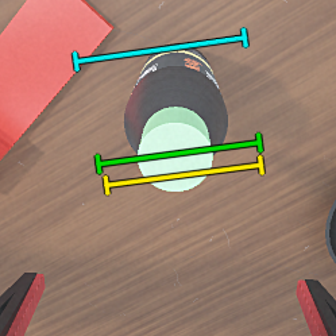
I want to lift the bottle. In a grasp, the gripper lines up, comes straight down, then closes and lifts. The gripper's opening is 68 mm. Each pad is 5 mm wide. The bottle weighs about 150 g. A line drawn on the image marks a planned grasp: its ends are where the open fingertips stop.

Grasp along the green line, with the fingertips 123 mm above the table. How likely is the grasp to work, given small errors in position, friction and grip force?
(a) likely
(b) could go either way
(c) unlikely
a
